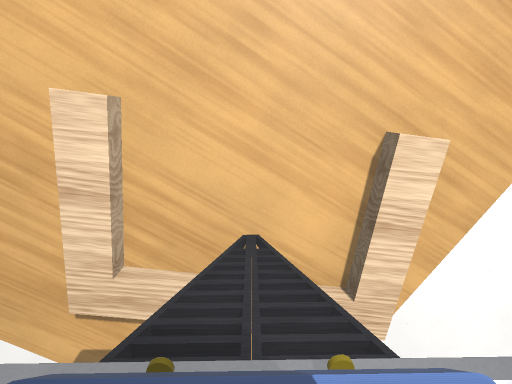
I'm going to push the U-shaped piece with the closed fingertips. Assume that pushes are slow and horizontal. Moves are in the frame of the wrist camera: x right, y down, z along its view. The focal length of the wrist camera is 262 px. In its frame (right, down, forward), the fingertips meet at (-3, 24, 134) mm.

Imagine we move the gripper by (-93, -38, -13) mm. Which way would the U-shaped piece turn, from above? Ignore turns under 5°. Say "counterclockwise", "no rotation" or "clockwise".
no rotation

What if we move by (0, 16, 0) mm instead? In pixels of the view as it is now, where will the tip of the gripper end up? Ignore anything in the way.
(251, 270)

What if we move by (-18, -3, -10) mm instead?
(211, 235)
